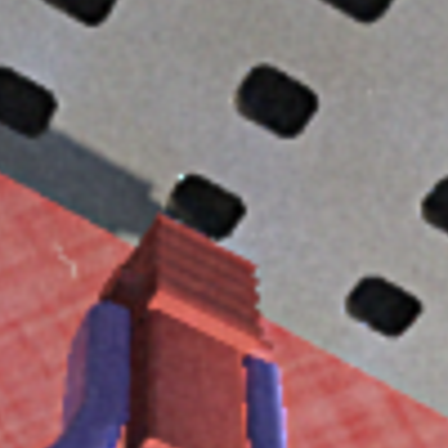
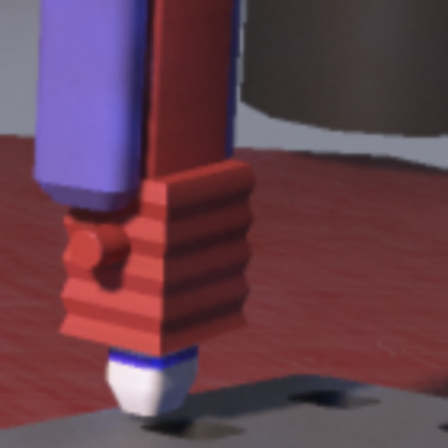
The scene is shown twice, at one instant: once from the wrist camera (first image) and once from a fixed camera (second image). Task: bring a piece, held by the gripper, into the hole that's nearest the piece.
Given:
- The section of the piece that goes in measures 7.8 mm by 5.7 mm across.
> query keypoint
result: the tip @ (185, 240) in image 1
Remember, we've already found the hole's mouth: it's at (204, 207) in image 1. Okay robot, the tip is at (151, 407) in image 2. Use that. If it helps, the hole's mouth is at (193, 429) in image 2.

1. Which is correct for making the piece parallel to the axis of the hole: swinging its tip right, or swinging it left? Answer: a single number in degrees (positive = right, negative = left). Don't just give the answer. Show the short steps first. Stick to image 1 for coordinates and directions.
Tip at (185, 240)
30 mm back along its center line: (185, 396)
If it were straight, that would be at (151, 385)
The difference has a component of 35.6 px right
At about 9.7 px/mm, that's 35.6 / 9.7 = 3.7 mm
Its rear end leans asin(3.7 / 30) = 7° that way, so its tip points left
So: 7
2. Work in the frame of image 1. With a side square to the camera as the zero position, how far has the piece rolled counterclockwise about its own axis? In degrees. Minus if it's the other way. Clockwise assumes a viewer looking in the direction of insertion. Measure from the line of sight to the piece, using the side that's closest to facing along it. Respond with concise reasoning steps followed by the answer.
Across its tip, its midline runs from (167, 230) to (202, 249)
Square to the camera, that would run from (164, 240) to (206, 239)
So it's rolled about 32° clockwise
So: -32
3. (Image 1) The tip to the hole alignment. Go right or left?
right
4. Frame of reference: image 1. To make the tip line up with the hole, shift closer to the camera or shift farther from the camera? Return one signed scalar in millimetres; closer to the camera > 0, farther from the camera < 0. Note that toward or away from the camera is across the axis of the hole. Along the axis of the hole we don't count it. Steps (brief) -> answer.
Image 1: tip at (185, 240), hole at (204, 207)
Image 2: tip at (151, 407), hole at (193, 429)
Let g be the gap along the axis, d the offset away from image 1's camera, and s the offset to the right in image 1
s ≈ -1.5 mm
In image 1 it looks 4.3 mm out along the axis: 0.49 g + 0.87 d + 0.01 s = 4.3
In image 2 it looks 1.6 mm out along the axis: 0.98 g + 0.04 d - 0.18 s = 1.6
Solving: g = 1.2 mm, d = 4.3 mm
So: 4.3
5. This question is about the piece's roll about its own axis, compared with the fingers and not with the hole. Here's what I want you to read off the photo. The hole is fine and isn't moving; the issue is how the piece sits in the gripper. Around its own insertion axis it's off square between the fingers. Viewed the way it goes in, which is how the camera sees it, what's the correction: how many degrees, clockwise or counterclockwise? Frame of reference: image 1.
7 degrees counterclockwise
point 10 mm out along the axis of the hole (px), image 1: (195, 249)
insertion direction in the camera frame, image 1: [0.14, -0.59, 0.79]
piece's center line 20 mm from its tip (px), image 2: (162, 184)
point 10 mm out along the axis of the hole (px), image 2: (204, 315)
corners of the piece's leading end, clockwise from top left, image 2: (116, 408), (150, 396), (185, 405), (151, 417)
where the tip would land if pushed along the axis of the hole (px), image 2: (149, 419)
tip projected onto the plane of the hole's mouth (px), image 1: (186, 235)
